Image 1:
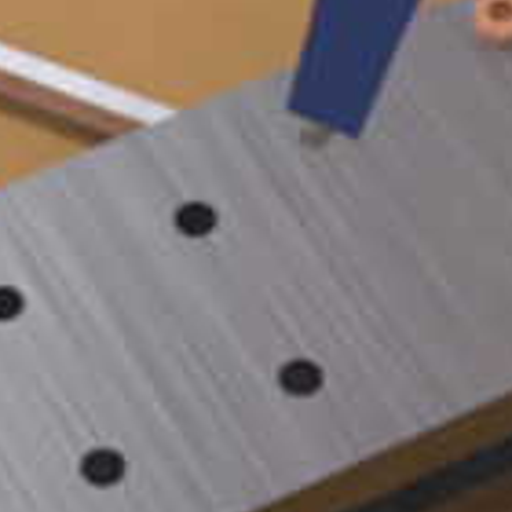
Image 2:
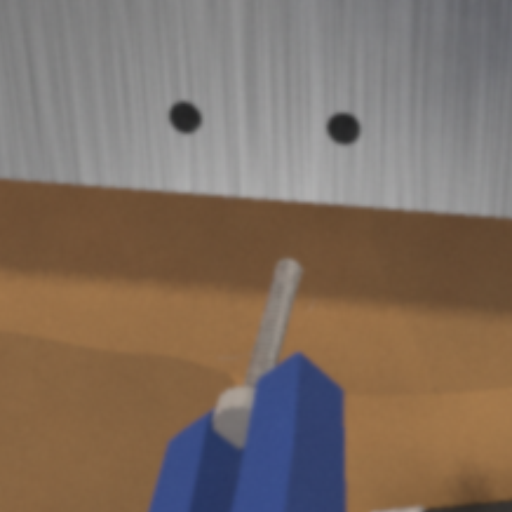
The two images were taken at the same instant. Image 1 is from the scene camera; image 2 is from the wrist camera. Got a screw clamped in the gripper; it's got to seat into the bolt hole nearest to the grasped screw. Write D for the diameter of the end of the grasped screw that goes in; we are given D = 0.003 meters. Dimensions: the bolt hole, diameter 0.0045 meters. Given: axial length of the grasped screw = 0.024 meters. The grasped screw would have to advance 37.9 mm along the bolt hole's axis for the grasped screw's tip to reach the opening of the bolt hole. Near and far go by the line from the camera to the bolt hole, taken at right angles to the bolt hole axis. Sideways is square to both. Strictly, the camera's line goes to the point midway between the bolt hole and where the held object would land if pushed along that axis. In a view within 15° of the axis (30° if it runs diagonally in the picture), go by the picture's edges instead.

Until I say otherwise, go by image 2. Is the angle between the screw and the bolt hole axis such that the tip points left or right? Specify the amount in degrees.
6° left
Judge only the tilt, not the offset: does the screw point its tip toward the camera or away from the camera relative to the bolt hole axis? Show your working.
If it were straight, the screw would be seen about 31° from end-on
It's seen about 47° from end-on
Its back end leans 47 - 31 = 16° away from the camera, so its tip points toward the camera
Answer: Toward
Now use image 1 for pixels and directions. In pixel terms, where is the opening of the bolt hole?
[300, 377]
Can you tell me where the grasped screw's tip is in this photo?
[314, 135]
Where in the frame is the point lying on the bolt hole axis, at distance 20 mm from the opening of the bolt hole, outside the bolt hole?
[303, 255]
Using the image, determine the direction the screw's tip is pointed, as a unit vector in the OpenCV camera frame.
[-0.13, 0.45, 0.88]
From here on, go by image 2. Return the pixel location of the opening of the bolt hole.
[343, 128]
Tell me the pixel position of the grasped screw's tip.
[289, 267]
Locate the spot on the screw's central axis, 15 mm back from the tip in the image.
[262, 366]
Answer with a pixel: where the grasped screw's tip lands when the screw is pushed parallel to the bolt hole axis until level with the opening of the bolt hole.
[349, 129]
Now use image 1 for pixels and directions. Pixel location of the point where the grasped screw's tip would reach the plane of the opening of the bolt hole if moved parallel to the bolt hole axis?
[307, 375]
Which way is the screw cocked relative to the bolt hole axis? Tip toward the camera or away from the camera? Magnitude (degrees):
Unclear from this view: probably between 5° toward and 35° away. A closer look or another angle would help.
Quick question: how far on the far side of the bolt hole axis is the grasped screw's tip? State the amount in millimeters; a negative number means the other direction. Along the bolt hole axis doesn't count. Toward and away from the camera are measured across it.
+0.3
